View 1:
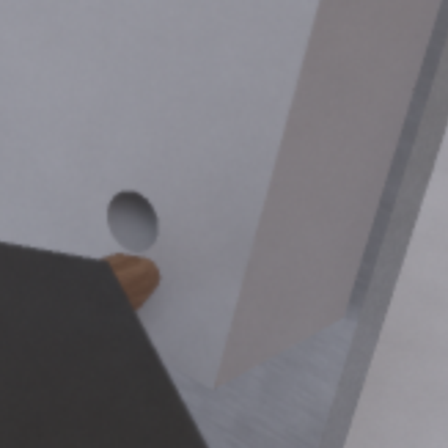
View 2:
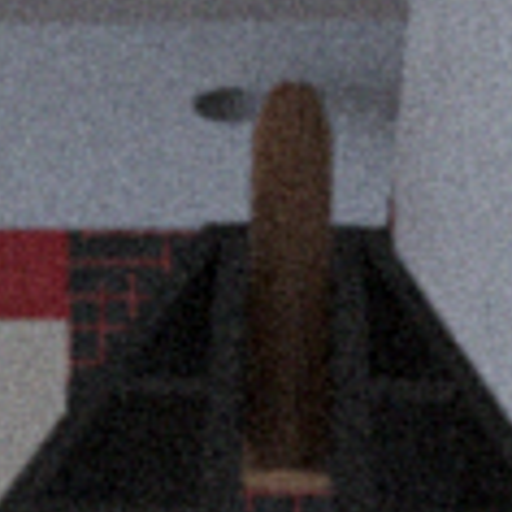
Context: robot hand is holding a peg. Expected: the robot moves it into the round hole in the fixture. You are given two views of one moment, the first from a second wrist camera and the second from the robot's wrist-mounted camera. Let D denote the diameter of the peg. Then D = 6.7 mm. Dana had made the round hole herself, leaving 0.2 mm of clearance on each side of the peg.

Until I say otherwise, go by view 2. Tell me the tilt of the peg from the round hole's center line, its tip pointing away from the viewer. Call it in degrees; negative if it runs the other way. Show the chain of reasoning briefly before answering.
Tip at (293, 89)
30 mm back along its center line: (287, 447)
If it were straight, that would be at (296, 443)
The difference has a component of 4.5 px away from the viewer
At about 3.66 px/mm, that's 4.5 / 3.66 = 1.2 mm
Its rear end leans asin(1.2 / 30) = 2° that way, so its tip points toward the viewer
So: -2
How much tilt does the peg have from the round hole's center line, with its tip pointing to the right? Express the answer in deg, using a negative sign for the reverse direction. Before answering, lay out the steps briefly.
Tip at (293, 89)
30 mm back along its center line: (287, 447)
If it were straight, that would be at (296, 443)
The difference has a component of 9.5 px to the left
At about 13.02 px/mm, that's 9.5 / 13.02 = 0.7 mm
Its rear end leans asin(0.7 / 30) = 1° that way, so its tip points to the right
So: 1
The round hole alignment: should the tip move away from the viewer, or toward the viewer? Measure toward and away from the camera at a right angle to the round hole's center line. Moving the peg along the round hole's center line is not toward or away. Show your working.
View 2: tip at (293, 89), round hole at (233, 105)
View 1: tip at (146, 274), round hole at (132, 221)
Let g be the gap along the axis, d the offset away from view 2's camera, and s the offset to the right in view 2
s ≈ 5.0 mm
In view 2 it looks -1.3 mm out along the axis: 0.9 g + 0.43 d - 0.01 s = -1.3
In view 1 it looks 6.0 mm across the axis (down is positive): -0.69 d + 0.73 s = 6.0
Solving: g = 0.2 mm, d = -3.4 mm
So: away
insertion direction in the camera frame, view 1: [0.67, -0.24, 0.70]
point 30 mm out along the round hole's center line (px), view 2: (232, 452)
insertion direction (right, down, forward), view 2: [0.01, -0.92, 0.40]
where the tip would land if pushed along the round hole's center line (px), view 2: (293, 87)
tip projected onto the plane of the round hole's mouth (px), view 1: (147, 274)
